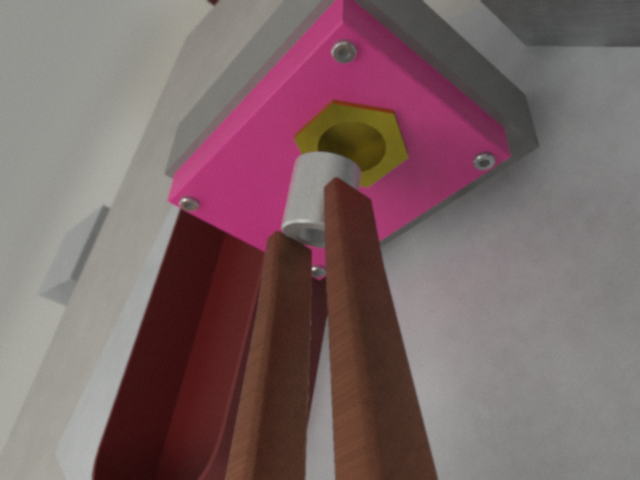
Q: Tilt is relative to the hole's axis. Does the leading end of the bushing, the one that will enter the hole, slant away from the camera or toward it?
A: toward
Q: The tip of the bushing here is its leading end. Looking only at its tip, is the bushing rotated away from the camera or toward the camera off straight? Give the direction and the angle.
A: Toward the camera, 18°
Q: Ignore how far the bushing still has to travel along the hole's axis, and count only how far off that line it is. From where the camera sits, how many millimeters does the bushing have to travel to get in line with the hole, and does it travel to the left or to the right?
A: 6.3 mm, to the right
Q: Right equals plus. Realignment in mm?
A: 6.3 mm
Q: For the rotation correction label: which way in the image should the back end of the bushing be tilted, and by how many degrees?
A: Right, 8°
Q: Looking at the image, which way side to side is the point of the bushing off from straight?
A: Right
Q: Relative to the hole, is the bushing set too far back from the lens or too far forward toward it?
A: Too far forward toward the lens, 4.6 mm.
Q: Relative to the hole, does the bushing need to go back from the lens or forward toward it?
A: Back from the lens, 4.6 mm.
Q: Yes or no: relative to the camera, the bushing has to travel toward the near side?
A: No
